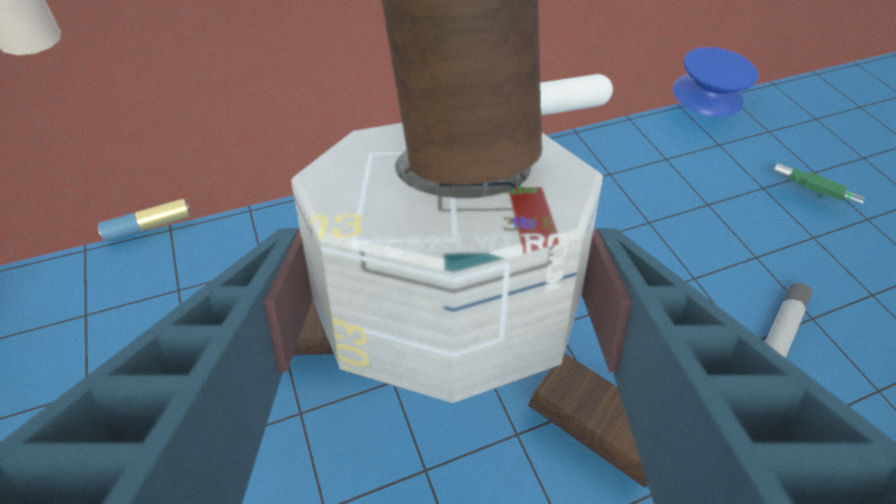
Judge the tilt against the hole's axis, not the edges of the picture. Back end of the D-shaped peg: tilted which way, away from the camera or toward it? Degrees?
Away from the camera, 2°
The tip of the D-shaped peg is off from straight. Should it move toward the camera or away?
away
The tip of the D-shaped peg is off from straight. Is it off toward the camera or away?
toward
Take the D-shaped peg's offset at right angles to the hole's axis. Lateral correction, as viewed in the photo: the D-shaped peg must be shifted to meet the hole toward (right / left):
Left
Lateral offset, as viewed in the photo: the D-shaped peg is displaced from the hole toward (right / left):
Right
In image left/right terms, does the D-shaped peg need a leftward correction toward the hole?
Yes
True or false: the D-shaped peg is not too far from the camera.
False
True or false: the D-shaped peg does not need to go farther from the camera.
True
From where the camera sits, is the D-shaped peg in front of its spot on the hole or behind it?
behind
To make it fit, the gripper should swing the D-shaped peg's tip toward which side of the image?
Left
